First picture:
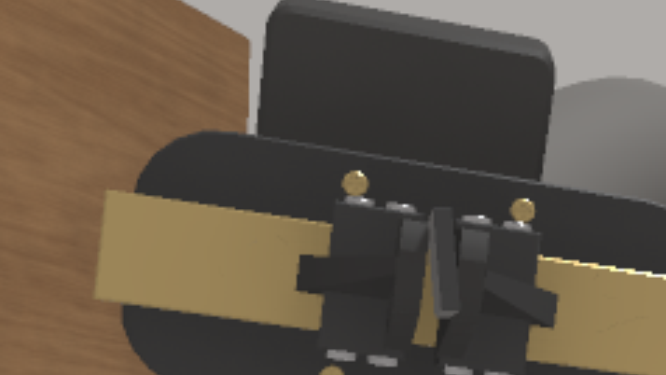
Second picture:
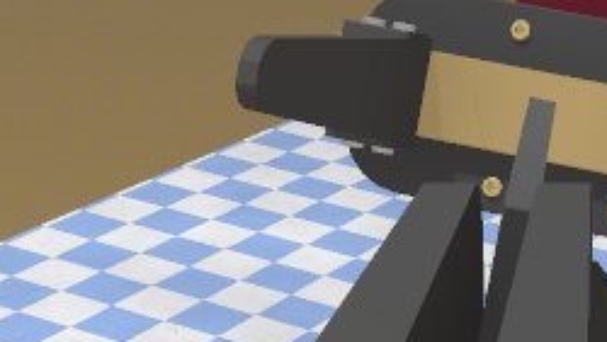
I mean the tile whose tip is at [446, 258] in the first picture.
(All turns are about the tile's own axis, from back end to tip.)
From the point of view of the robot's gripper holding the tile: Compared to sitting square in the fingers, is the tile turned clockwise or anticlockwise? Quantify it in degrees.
Clockwise, 12°

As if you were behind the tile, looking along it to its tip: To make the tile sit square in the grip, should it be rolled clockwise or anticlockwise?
Anticlockwise
